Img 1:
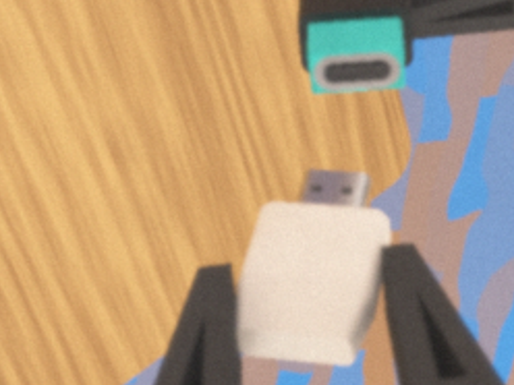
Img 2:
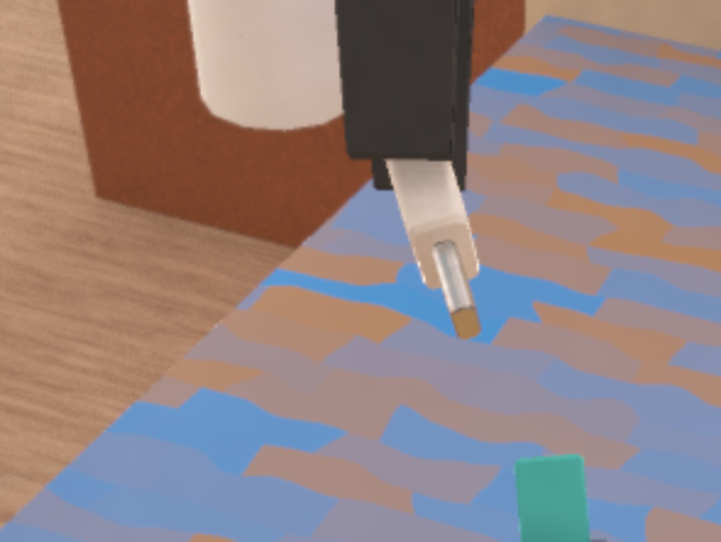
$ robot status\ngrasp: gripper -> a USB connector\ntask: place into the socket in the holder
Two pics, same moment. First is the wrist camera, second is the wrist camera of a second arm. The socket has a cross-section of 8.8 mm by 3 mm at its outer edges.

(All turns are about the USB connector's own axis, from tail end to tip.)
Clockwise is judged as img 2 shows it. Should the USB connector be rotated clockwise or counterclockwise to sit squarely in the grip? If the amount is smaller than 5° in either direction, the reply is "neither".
neither
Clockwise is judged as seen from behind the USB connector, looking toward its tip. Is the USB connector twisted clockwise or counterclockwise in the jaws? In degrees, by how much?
Counterclockwise, 3°
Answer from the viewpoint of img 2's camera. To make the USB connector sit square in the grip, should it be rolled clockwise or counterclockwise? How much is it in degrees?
Counterclockwise, 3°
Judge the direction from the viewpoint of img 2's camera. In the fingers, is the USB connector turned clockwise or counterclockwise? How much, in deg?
Clockwise, 3°
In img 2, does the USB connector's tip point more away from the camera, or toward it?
Toward
